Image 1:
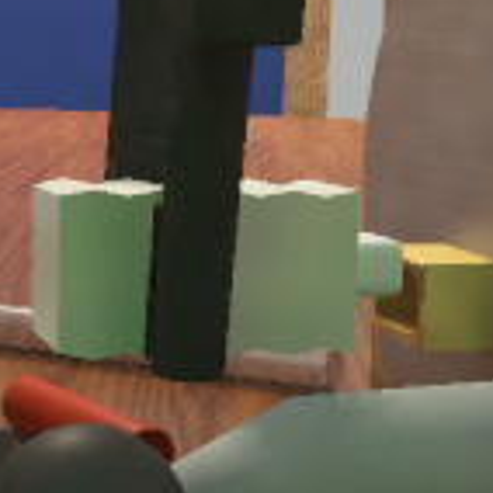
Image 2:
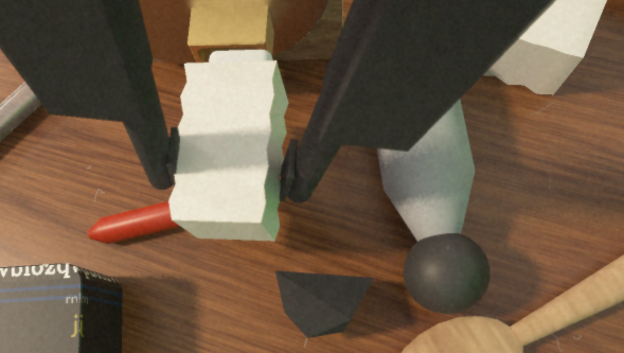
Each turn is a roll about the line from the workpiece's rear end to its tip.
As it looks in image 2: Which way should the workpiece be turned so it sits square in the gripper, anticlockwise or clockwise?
clockwise

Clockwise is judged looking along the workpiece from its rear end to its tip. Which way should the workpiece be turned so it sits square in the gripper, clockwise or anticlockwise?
clockwise
